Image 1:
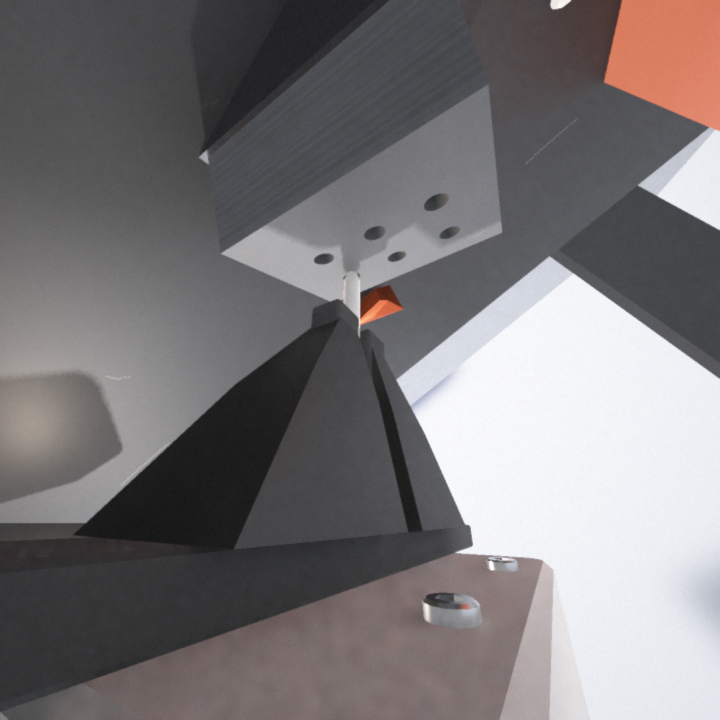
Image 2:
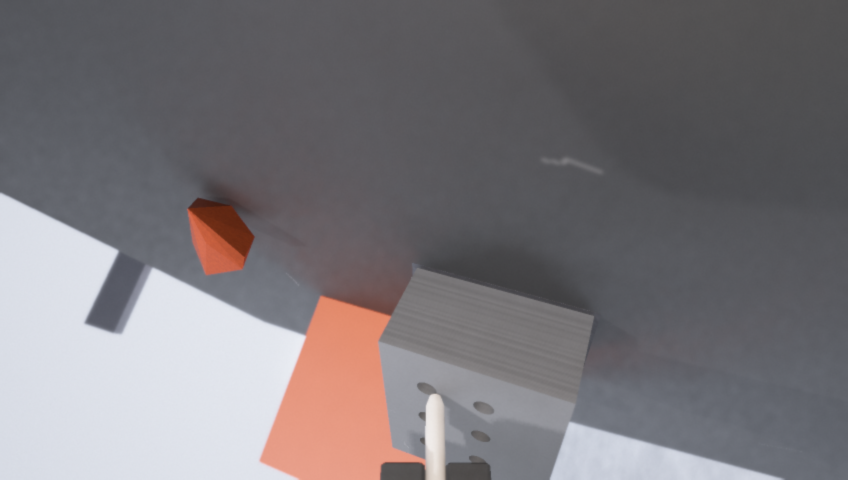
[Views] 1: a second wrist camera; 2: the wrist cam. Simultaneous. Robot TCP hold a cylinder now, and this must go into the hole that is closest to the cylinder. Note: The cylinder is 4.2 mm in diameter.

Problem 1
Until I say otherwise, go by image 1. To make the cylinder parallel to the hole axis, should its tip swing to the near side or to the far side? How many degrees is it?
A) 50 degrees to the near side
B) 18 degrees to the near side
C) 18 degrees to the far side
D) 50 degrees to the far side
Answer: B
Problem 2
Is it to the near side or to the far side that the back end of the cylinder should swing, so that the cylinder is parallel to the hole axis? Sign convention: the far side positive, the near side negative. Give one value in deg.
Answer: 18
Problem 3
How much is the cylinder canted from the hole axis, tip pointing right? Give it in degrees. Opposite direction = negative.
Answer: 10
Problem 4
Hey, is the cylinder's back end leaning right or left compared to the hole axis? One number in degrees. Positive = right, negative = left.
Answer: -10
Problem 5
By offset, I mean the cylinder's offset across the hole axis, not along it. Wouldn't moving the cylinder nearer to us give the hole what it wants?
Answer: No
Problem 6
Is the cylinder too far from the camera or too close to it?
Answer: Too close to the camera, by 3 mm.
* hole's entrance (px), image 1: (351, 277)
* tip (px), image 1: (352, 274)
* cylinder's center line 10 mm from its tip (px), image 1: (351, 304)
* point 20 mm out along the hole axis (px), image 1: (367, 346)
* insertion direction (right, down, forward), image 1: [-0.20, -0.96, 0.18]
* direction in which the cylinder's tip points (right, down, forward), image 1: [0.01, -0.89, 0.46]
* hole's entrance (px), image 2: (426, 388)
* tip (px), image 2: (435, 397)
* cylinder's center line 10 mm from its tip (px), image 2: (435, 438)
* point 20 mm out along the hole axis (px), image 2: (391, 471)
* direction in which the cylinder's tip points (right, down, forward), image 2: [0.01, -0.67, 0.74]
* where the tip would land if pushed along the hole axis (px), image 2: (436, 394)
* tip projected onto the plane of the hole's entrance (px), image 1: (351, 272)
